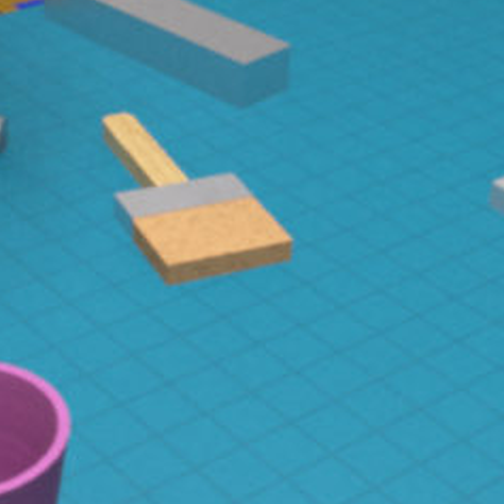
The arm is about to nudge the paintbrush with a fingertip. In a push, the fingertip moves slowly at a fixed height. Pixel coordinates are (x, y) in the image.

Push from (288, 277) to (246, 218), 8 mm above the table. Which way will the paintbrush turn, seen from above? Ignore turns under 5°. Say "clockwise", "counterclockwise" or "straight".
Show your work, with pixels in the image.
In the image, it goes mostly up.
The center of mass is at (182, 204).
The push's line passes right of the center of mass.
Pushing up, right of the center of mass, turns it counterclockwise.
Answer: counterclockwise
